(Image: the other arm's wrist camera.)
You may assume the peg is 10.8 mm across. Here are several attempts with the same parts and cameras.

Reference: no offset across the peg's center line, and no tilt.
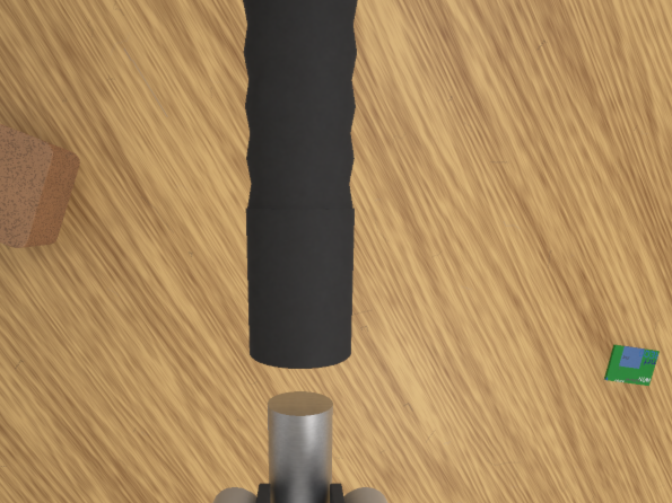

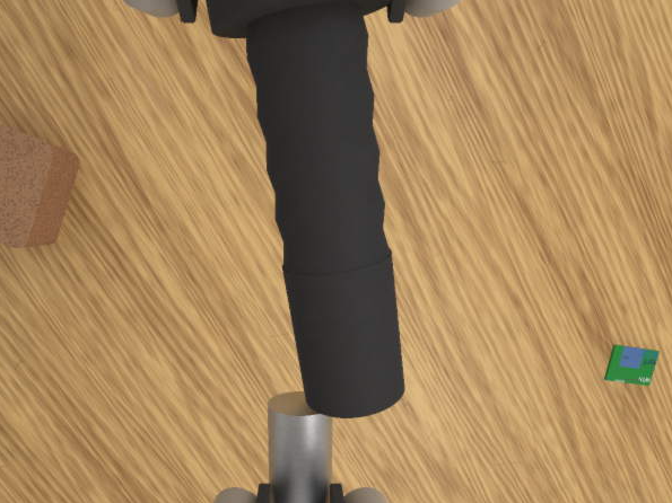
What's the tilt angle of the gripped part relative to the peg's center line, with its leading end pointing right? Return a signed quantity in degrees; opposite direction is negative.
9
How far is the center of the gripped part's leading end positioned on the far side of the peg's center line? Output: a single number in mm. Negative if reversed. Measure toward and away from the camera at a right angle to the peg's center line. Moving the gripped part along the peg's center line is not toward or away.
0.6
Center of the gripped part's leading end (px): [354, 392]
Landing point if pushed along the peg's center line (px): [354, 402]
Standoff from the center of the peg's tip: 1.8 mm

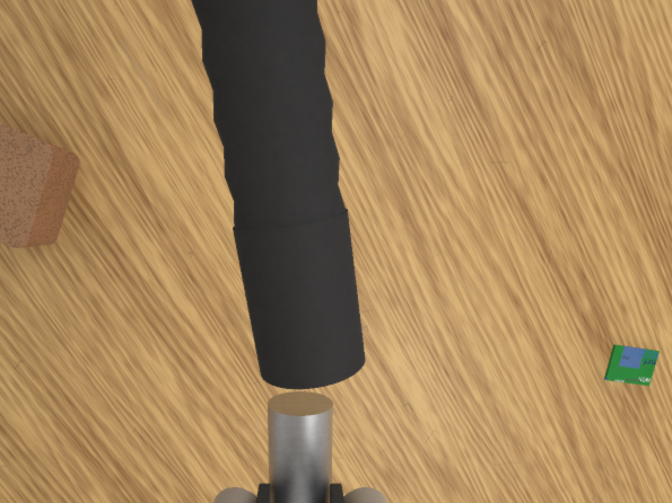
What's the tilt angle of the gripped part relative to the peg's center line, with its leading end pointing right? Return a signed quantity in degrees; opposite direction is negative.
9
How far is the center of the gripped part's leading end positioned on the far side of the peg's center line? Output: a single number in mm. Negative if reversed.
-3.6
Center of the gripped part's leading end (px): [312, 366]
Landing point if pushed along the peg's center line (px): [312, 411]
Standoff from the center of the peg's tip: 7.5 mm

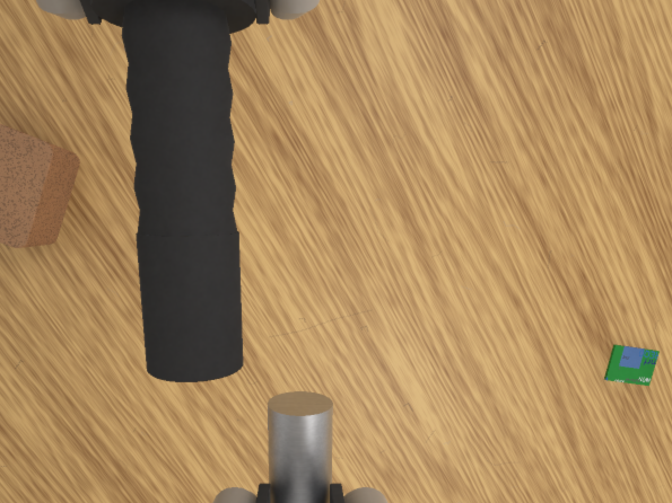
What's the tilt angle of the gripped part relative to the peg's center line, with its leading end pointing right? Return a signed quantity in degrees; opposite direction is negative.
0
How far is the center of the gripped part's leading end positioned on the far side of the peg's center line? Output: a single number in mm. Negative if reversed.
7.1
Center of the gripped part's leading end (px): [195, 367]
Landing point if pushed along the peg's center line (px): [197, 391]
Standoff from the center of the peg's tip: 4.5 mm

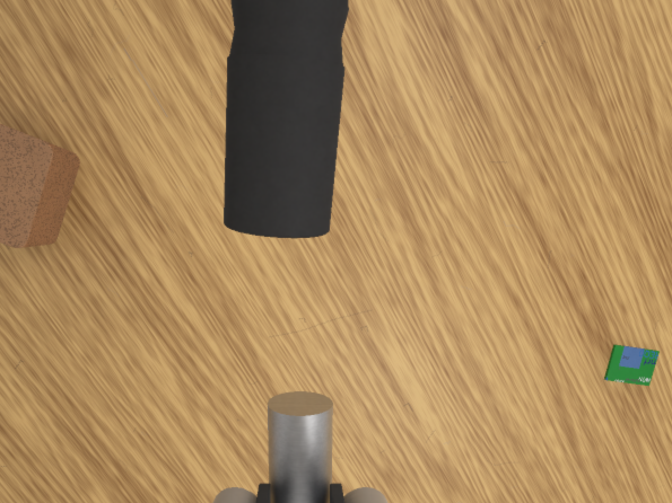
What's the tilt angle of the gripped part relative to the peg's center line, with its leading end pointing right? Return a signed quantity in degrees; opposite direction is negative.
-4
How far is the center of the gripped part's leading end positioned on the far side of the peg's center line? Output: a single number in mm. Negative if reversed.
1.7
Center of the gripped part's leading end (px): [276, 227]
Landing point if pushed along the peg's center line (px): [278, 399]
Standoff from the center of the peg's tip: 28.3 mm

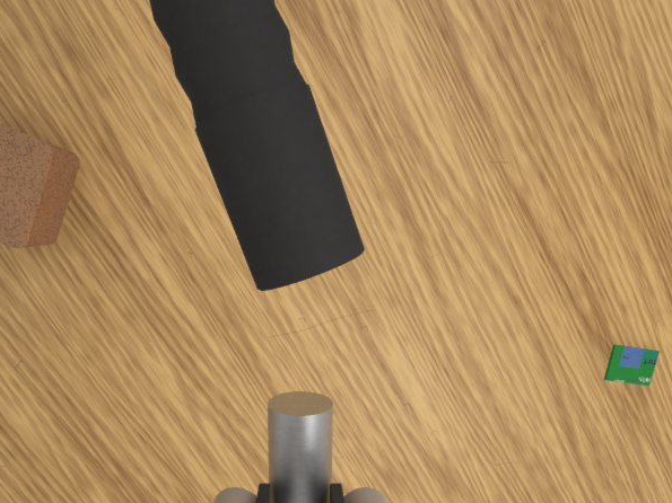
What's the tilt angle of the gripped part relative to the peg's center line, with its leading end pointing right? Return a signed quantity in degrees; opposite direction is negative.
20
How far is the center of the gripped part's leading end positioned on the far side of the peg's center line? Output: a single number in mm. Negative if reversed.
-6.1
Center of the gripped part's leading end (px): [311, 270]
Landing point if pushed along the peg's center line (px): [310, 417]
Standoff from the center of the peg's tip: 22.8 mm

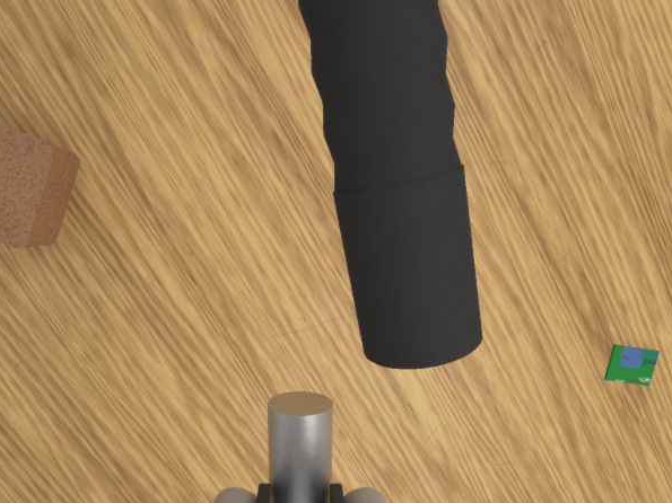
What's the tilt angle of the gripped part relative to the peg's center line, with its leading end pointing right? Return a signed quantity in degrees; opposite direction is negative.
12
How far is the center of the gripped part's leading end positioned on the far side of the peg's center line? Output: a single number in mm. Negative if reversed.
-8.2
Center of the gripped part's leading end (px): [421, 344]
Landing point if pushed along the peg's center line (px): [416, 429]
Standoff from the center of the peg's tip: 12.9 mm
